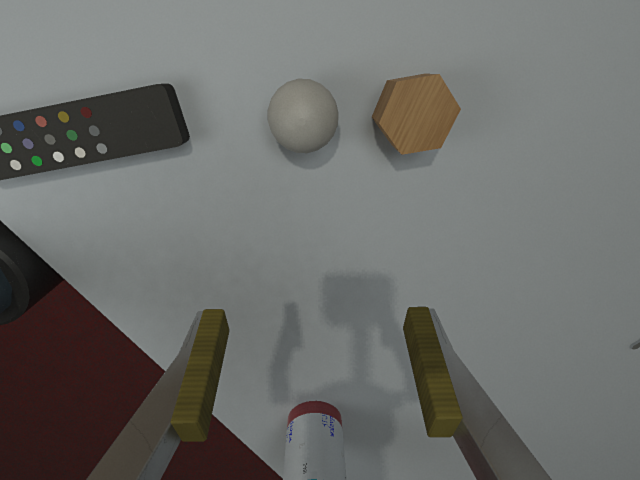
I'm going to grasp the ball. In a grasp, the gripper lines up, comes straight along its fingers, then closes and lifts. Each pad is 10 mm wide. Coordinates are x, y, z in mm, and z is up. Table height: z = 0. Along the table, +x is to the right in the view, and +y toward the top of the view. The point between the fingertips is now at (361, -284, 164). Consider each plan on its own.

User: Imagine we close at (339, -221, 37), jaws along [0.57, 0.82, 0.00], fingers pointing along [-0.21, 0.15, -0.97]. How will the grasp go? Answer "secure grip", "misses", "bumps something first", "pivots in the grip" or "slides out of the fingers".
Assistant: slides out of the fingers

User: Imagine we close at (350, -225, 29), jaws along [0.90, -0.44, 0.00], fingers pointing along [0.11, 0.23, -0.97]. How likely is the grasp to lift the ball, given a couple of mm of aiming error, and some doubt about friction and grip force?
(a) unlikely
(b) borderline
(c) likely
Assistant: c

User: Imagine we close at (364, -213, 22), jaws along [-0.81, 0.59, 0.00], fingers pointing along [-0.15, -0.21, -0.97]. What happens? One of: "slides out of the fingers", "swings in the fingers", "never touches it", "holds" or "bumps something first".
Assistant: bumps something first

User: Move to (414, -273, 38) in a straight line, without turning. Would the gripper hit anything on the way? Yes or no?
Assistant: No

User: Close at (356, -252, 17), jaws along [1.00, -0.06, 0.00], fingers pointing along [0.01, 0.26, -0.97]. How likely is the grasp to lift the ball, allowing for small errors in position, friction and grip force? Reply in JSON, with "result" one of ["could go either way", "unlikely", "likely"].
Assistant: {"result": "unlikely"}

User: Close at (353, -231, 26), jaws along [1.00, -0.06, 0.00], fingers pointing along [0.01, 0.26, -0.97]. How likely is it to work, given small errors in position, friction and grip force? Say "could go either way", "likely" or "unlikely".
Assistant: likely

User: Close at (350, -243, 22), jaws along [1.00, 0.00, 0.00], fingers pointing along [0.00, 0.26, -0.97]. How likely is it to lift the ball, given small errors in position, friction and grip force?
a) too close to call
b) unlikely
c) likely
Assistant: a

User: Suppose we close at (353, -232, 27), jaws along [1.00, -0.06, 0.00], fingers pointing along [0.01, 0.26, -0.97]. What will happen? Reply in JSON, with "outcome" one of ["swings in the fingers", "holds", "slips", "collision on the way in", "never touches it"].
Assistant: {"outcome": "holds"}

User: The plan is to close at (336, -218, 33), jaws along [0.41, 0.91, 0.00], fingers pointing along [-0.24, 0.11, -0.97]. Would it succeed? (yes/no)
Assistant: no

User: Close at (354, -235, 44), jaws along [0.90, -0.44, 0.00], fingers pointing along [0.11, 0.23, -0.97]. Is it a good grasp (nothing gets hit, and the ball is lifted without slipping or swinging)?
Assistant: No
